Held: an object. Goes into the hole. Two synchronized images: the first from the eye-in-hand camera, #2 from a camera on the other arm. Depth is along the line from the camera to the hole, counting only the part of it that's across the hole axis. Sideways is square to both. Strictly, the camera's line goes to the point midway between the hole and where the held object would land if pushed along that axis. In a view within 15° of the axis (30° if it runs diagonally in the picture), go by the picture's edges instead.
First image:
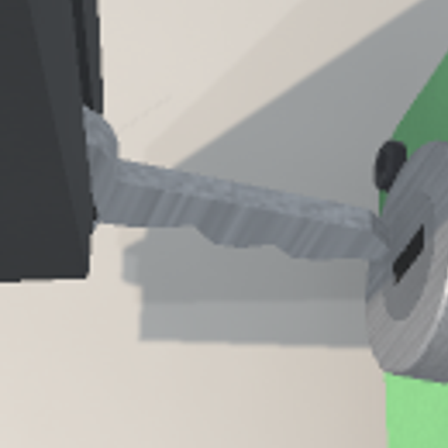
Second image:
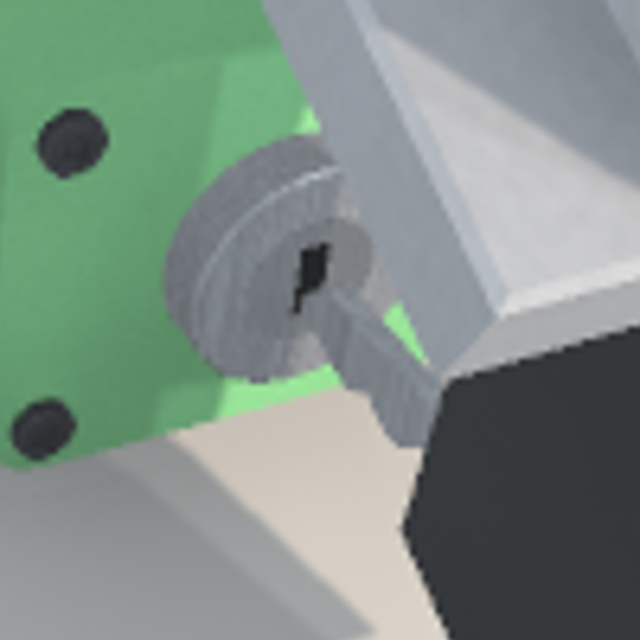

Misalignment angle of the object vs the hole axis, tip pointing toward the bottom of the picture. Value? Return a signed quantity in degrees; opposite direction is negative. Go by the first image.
-1

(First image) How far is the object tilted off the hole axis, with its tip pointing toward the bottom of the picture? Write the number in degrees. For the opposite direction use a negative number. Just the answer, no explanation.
-1

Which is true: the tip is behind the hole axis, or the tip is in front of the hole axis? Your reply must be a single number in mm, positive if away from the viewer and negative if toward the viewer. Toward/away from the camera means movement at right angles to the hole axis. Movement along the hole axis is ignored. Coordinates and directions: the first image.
0.8

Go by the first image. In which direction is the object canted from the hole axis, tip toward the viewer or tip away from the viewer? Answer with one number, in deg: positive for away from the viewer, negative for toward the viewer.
1

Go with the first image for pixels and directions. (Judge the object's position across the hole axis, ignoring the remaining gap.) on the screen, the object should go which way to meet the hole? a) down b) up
a

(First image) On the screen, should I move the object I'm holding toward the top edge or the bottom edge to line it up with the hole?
bottom
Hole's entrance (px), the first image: (408, 256)
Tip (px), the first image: (385, 244)
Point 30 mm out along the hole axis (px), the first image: (106, 193)
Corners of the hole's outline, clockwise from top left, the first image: (423, 223), (424, 248), (394, 288), (393, 263)
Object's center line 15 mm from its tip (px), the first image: (238, 216)
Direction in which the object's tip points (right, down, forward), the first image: [0.90, 0.16, 0.41]
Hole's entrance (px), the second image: (310, 279)
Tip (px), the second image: (314, 300)
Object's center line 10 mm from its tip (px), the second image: (375, 368)
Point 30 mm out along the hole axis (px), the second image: (497, 494)
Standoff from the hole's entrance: 2.4 mm
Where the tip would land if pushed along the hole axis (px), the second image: (300, 284)
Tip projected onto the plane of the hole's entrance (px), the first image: (407, 249)

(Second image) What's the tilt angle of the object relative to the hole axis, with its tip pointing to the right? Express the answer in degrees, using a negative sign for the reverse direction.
-1
